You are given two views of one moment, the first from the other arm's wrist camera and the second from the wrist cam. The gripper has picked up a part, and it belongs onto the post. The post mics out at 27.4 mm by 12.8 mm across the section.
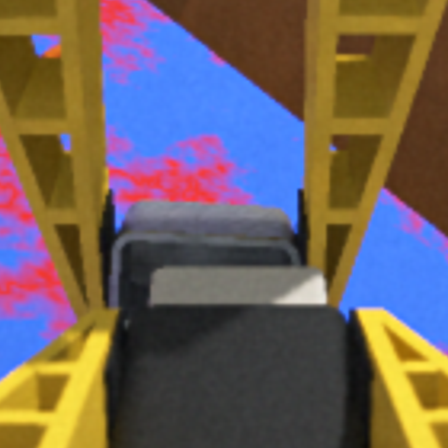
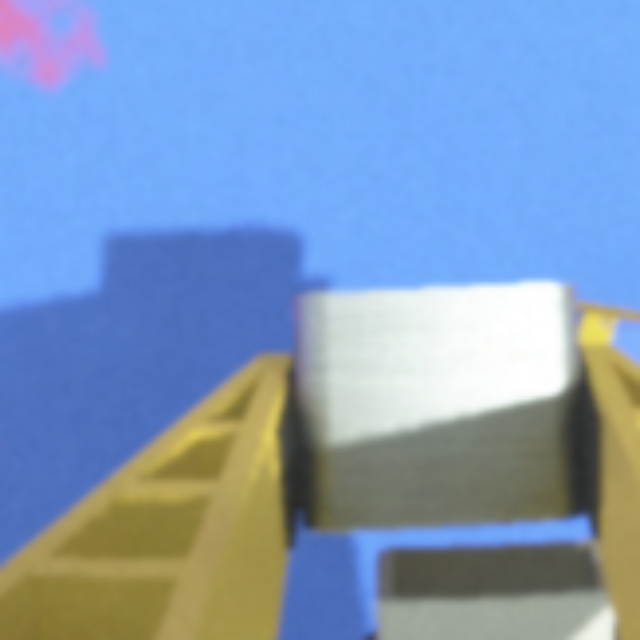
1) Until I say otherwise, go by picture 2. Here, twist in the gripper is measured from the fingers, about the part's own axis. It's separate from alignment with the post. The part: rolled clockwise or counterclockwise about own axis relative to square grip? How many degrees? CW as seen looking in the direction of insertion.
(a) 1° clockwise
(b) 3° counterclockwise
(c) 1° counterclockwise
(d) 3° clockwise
b
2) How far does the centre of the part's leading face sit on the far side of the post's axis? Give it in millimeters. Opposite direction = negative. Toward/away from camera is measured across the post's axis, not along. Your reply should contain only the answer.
1
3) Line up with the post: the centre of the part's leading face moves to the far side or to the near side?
Near side
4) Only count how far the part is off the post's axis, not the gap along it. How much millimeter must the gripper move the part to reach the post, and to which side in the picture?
6 mm to the right
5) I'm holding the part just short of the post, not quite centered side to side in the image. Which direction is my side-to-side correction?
Rightward.
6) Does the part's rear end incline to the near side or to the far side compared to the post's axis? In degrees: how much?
20° to the far side
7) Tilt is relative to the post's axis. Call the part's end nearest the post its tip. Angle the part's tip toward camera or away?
away
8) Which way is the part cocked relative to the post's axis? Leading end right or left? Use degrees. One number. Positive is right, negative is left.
1
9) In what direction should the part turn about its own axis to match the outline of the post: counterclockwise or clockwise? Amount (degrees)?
3° clockwise
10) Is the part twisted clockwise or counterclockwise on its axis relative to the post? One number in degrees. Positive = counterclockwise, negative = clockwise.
3
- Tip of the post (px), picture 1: (237, 300)
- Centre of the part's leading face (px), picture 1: (204, 285)
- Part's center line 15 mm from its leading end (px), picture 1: (206, 262)
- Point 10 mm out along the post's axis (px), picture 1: (237, 265)
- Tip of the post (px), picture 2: (492, 570)
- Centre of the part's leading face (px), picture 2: (443, 517)
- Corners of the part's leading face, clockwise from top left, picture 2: (307, 511), (568, 499), (593, 520), (301, 535)
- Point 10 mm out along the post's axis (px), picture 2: (491, 495)
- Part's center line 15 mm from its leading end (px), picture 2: (437, 389)
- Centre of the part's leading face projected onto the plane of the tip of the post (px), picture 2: (444, 565)
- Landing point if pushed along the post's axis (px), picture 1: (203, 308)
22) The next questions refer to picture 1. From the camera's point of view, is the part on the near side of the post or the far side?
The far side.
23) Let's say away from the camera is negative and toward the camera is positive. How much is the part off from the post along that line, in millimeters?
-2 mm
